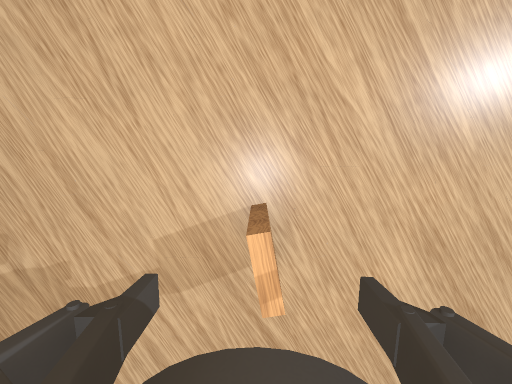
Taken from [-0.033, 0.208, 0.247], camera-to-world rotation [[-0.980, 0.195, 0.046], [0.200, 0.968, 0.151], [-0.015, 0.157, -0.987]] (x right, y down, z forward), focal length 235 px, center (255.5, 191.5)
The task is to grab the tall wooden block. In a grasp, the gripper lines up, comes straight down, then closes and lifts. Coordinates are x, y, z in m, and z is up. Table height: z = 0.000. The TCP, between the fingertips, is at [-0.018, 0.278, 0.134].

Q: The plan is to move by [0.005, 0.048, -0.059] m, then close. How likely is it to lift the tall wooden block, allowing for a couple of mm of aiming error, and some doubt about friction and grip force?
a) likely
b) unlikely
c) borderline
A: a

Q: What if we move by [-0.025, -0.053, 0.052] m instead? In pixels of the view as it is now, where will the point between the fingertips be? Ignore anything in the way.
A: [310, 210]

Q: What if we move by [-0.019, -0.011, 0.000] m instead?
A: [290, 267]
